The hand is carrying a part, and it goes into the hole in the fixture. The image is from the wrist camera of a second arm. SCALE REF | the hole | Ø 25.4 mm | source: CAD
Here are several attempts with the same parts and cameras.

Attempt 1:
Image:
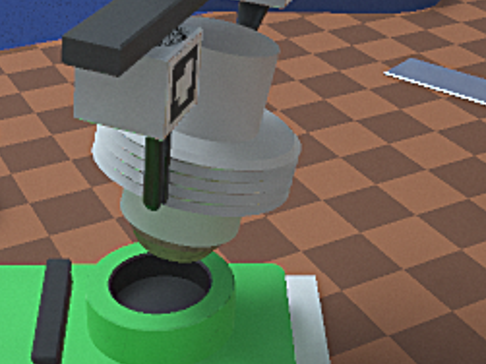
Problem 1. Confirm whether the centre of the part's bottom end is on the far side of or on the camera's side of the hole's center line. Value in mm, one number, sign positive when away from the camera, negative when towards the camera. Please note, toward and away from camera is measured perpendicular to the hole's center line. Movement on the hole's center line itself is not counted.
-0.5

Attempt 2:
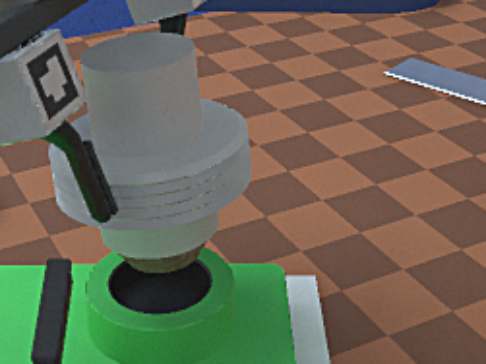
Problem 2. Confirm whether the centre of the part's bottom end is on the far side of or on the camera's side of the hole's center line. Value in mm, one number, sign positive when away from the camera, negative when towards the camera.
3.9

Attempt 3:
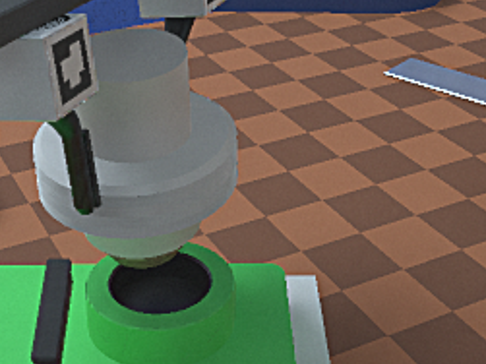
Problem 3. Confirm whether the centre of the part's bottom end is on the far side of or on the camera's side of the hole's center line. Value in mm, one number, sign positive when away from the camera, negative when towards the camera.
5.2

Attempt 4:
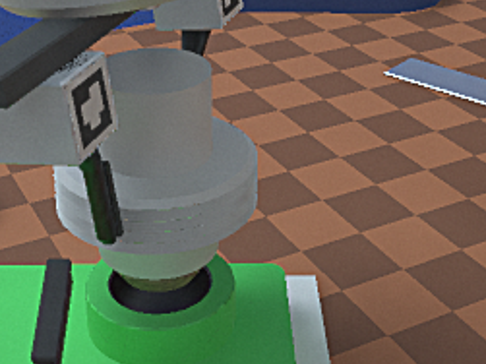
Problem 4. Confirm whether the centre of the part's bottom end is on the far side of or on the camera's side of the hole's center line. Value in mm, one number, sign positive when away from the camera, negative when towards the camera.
0.0

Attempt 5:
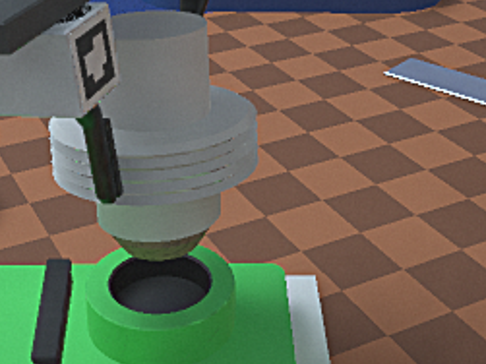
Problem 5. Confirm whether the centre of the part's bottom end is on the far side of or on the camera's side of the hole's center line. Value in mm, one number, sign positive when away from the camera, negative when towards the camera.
-4.0

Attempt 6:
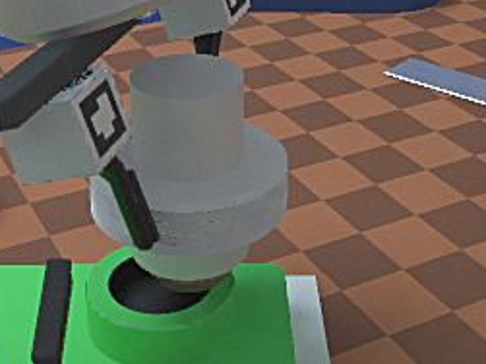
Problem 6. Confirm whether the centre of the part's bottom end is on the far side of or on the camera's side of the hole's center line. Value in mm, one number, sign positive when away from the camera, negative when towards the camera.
3.8

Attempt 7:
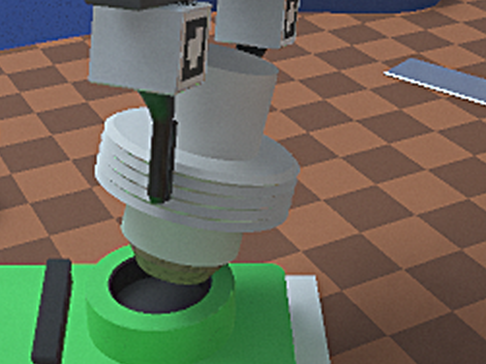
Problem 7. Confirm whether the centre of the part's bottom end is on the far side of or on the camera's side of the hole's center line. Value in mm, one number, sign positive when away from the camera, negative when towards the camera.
-1.5

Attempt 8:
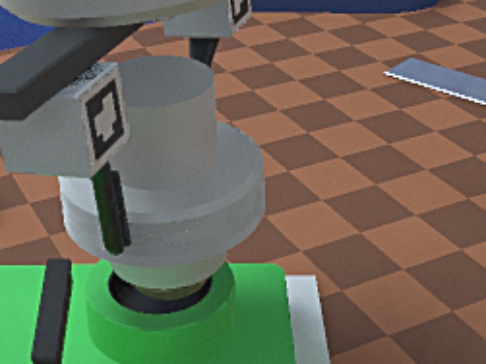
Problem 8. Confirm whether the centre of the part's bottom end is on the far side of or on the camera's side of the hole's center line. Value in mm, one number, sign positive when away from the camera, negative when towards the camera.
-1.1
